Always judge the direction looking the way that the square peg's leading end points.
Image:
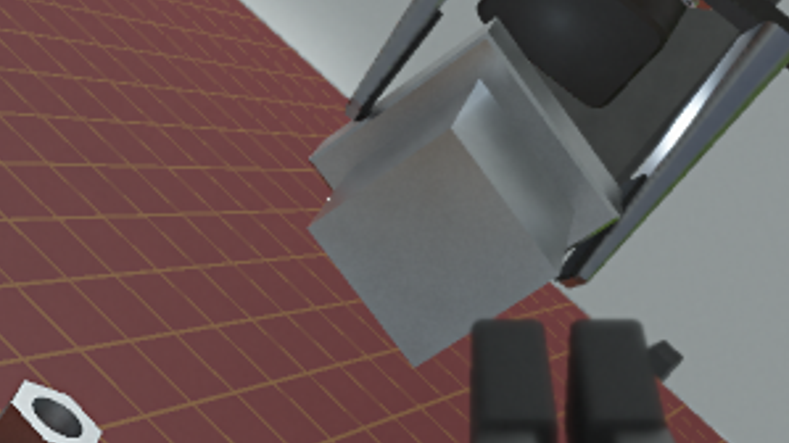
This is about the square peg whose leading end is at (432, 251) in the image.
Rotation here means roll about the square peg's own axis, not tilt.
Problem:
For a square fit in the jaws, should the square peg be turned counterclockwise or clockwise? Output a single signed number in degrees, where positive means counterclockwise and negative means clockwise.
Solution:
-16
